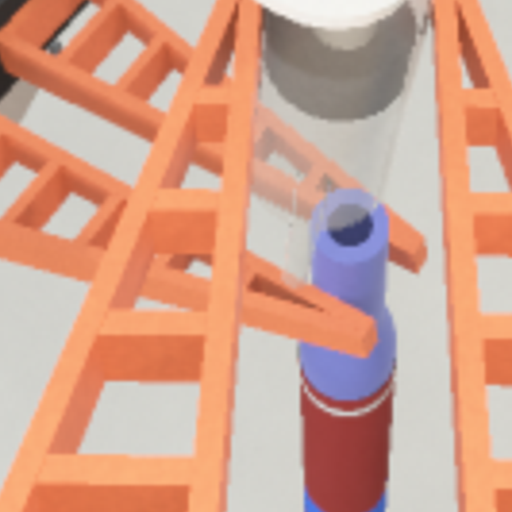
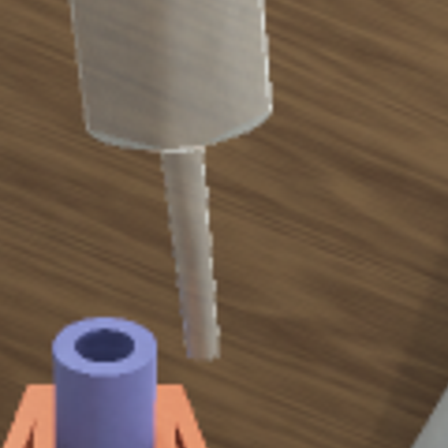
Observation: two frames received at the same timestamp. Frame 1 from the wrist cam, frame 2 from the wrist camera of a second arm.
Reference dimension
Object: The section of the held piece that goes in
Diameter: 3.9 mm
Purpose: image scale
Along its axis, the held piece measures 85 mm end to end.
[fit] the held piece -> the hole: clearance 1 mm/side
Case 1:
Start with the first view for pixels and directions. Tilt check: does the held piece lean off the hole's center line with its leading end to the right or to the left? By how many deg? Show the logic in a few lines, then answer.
Leading end at (295, 275)
30 mm back along its center line: (322, 132)
If it were straight, that would be at (290, 147)
The difference has a component of 32.2 px to the right
At about 9.16 px/mm, that's 32.2 / 9.16 = 3.5 mm
Its back end leans asin(3.5 / 30) = 7° that way, so its leading end points to the left
So: left, 7°

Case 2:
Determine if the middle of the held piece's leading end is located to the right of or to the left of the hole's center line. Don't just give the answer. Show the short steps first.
Leading end at (295, 275), hole at (349, 224)
Gap along the axis ≈ 0.5 mm
Pushed straight in, it lands at (295, 277)
Its miss has a component of 54.7 px to the left
Scale that way ≈ 8.01 px/mm
Offset = 54.7 / 8.01 = 6.8 mm
So: left

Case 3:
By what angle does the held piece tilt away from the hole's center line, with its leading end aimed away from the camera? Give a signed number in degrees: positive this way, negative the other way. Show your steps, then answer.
If it were straight, the held piece would be seen about 26° from end-on
It's seen about 30° from end-on
Its back end leans 30 - 26 = 4° further from the camera, so its leading end points nearer to the camera
So: -4

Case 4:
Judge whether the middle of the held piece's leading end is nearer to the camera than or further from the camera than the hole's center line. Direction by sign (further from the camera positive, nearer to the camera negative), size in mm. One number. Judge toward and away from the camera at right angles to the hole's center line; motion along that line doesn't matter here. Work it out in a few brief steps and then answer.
The first view: leading end at (295, 275), hole at (349, 224)
The second view: leading end at (203, 352), hole at (104, 345)
Let g be the gap along the axis, d the offset away from the first view's camera, and s the offset to the right in the first view
s ≈ -6.8 mm
In the first view it looks -6.0 mm out along the axis: 0.46 g + 0.89 d + 0.03 s = -6.0
In the second view it looks -0.7 mm out along the axis: 0.84 g - 0.3 d + 0.46 s = -0.7
Solving: g = 0.5 mm, d = -6.8 mm
So: -6.8
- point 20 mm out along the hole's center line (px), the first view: (351, 141)
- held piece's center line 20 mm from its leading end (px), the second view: (182, 159)
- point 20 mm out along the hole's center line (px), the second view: (104, 159)
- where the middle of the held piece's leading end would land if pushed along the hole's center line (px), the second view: (203, 357)
